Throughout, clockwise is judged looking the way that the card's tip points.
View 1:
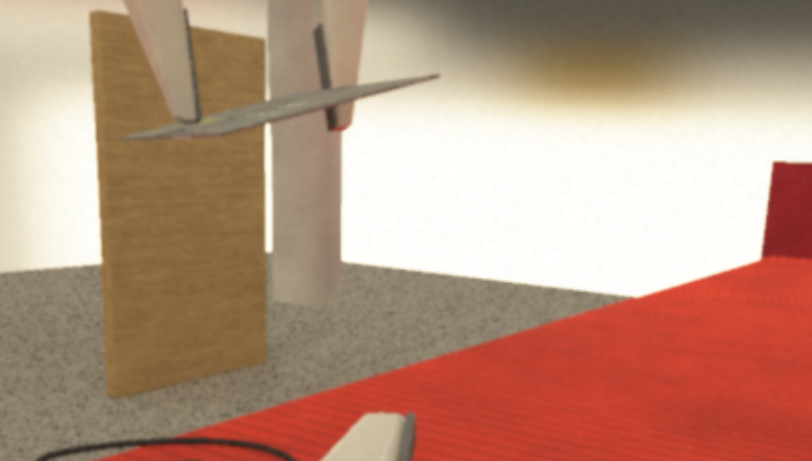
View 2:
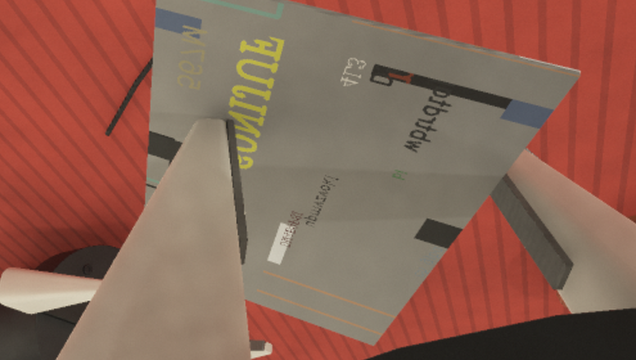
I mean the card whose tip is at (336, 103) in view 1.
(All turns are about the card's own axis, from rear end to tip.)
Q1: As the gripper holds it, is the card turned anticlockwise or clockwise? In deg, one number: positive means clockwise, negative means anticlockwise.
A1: 16
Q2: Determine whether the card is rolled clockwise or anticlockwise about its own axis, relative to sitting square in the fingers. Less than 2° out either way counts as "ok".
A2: clockwise
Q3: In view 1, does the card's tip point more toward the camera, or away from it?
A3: toward
